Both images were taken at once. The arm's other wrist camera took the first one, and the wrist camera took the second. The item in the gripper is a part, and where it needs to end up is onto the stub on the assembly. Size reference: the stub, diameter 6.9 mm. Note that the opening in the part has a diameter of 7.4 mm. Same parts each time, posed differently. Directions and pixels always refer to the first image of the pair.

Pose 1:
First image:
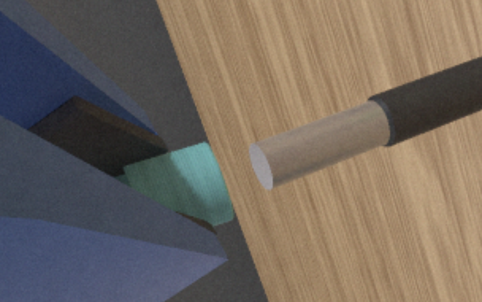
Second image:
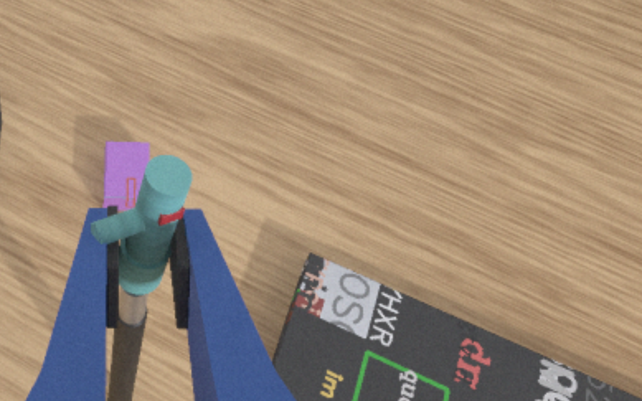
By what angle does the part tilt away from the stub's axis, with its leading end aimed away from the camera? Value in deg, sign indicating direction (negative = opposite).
-9.7
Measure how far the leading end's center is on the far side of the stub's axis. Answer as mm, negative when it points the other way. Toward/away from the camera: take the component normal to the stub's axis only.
0

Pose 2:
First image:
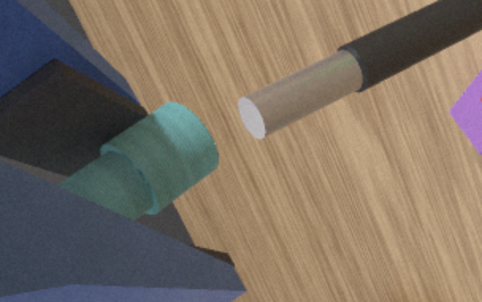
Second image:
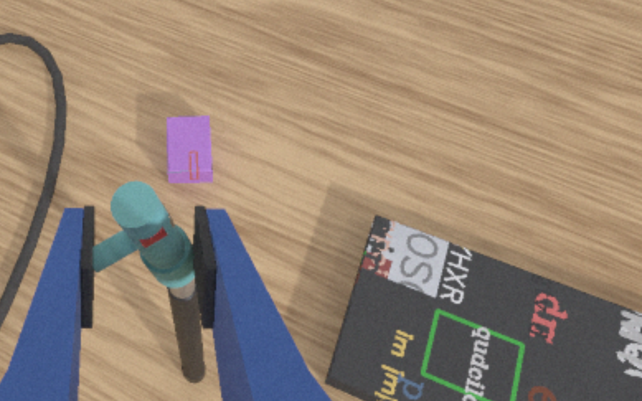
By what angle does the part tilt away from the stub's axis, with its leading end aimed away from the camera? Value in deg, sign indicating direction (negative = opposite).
4.8
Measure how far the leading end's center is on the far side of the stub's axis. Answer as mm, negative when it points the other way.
-4

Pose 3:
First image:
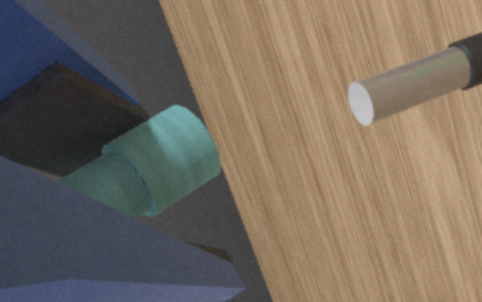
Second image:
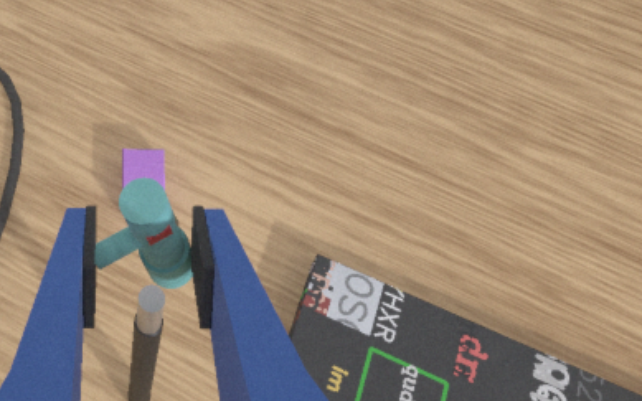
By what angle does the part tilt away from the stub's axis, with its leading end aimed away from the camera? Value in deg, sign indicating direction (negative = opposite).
5.8
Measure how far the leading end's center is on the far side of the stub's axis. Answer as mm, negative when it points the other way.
1

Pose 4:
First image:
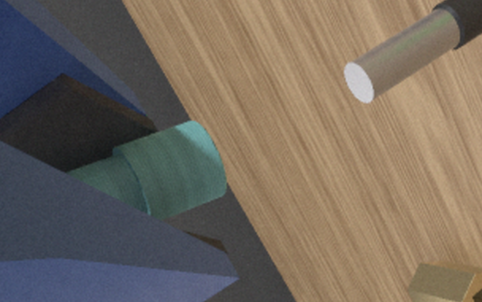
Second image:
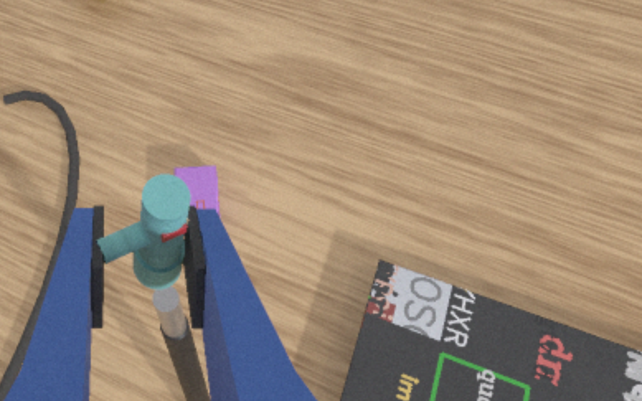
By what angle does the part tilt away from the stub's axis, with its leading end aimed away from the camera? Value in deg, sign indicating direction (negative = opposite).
-0.1
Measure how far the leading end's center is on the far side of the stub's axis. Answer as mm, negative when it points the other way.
-2

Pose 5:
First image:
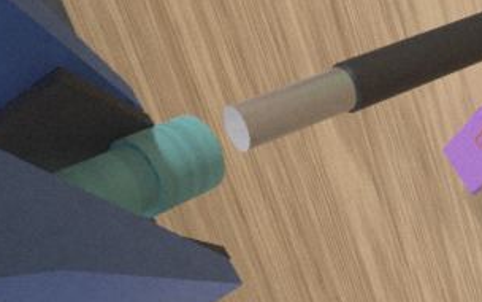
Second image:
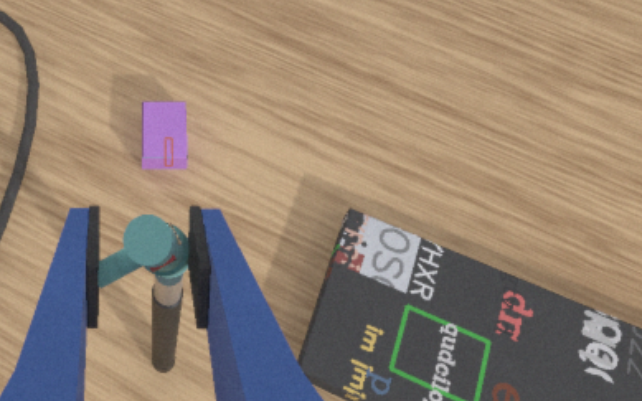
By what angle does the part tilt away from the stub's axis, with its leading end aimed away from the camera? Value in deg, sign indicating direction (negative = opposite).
14.1
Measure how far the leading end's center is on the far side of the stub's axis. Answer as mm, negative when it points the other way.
2
